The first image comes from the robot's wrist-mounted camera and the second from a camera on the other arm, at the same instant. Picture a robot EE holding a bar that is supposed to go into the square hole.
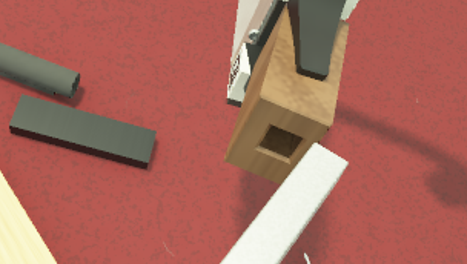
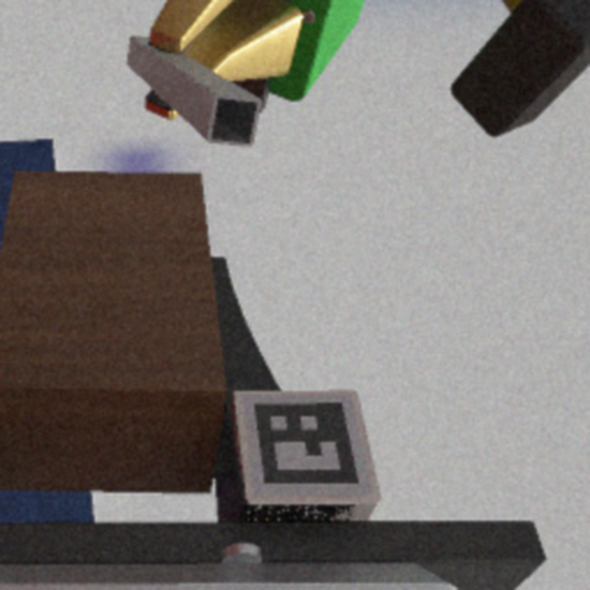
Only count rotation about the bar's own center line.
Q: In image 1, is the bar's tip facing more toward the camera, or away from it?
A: away

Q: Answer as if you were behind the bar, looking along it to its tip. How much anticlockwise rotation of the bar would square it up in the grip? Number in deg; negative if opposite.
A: -11
